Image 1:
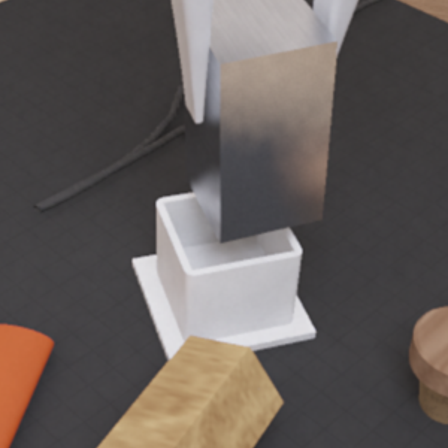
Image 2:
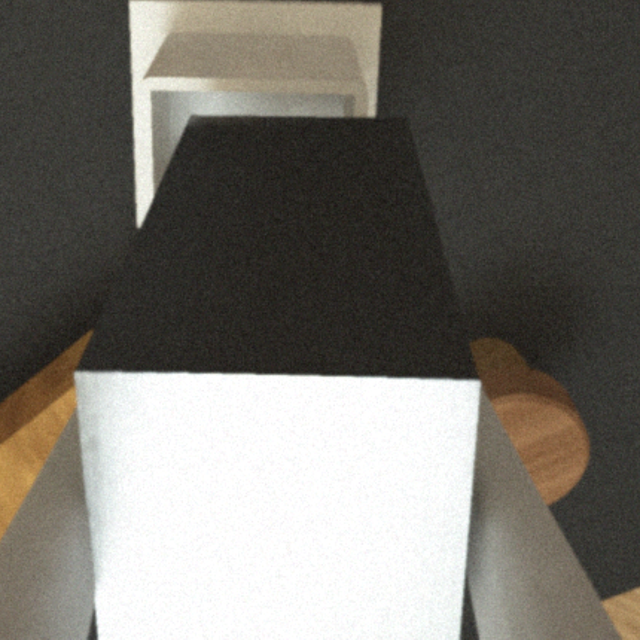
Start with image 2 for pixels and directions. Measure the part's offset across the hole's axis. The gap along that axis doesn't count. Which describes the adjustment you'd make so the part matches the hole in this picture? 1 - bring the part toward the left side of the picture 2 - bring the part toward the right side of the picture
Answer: 1

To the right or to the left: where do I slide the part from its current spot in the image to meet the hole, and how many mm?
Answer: To the left, 8.1 mm

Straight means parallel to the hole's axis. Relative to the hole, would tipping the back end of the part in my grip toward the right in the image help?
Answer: Yes
